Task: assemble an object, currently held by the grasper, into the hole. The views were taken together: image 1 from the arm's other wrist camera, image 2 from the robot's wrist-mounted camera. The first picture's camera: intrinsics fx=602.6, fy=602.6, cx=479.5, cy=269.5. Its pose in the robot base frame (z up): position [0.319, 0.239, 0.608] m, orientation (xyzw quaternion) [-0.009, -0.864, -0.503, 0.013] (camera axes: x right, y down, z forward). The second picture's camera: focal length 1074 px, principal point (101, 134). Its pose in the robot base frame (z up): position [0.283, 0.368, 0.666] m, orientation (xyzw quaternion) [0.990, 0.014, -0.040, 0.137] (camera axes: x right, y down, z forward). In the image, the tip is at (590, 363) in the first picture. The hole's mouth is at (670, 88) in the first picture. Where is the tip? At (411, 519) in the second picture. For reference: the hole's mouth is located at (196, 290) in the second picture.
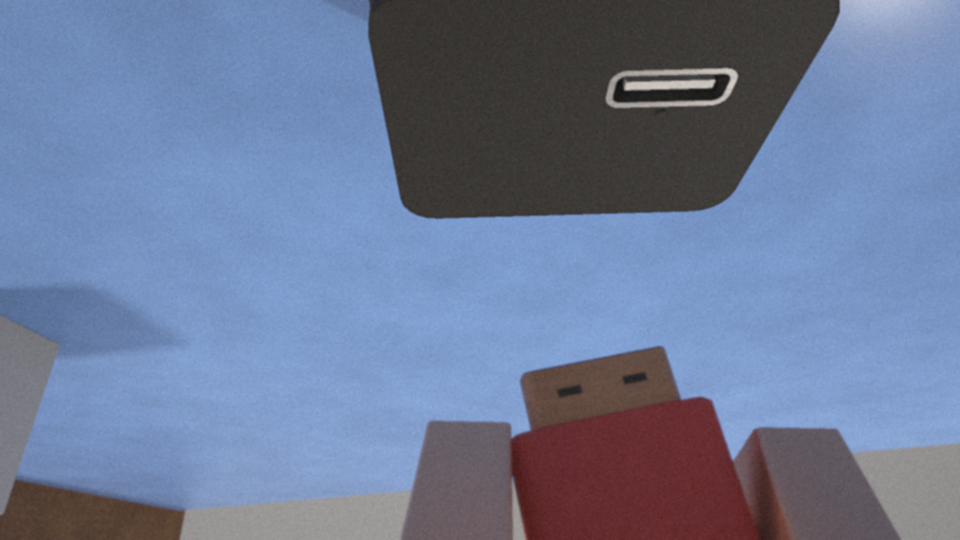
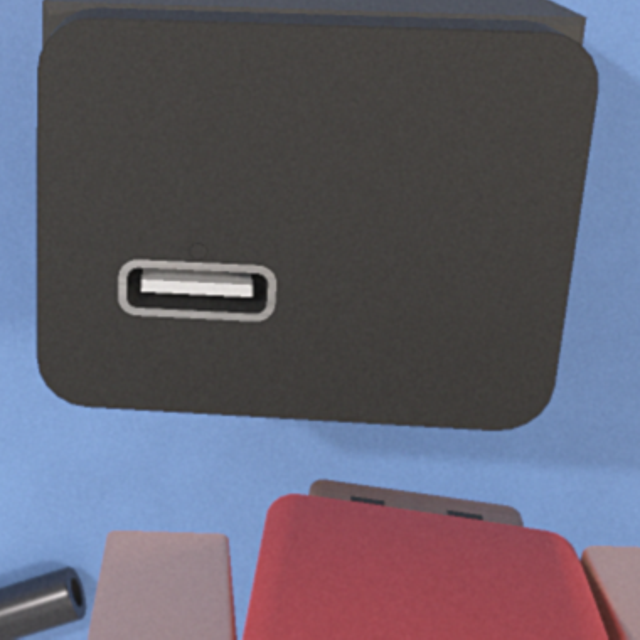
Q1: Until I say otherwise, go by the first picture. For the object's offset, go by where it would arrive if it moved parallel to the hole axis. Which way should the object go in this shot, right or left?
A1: It should go right.
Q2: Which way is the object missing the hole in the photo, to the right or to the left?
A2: It's missing it to the left.
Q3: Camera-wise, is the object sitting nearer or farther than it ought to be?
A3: nearer
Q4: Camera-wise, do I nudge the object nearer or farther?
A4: farther
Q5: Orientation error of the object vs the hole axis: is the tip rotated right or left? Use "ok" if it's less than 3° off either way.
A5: Left
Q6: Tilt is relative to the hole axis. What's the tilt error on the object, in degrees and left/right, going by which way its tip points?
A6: 7° left
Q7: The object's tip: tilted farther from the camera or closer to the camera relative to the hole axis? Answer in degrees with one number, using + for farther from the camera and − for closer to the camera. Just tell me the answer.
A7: -10
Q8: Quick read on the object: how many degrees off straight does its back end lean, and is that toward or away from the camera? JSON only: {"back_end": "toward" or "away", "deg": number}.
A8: {"back_end": "away", "deg": 10}
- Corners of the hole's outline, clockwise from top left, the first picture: (617, 76), (733, 73), (720, 100), (610, 103)
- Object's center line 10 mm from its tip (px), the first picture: (613, 444)
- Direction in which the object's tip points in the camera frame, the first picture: [-0.19, -0.91, 0.37]
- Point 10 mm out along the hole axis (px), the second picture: (196, 323)
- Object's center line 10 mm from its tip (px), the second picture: (416, 579)
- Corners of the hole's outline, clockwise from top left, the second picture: (126, 266), (269, 273), (266, 314), (125, 307)
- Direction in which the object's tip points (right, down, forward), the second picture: [0.24, -0.14, 0.96]
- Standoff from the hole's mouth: 47.0 mm
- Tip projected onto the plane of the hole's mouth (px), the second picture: (341, 298)
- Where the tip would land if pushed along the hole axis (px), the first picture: (555, 90)
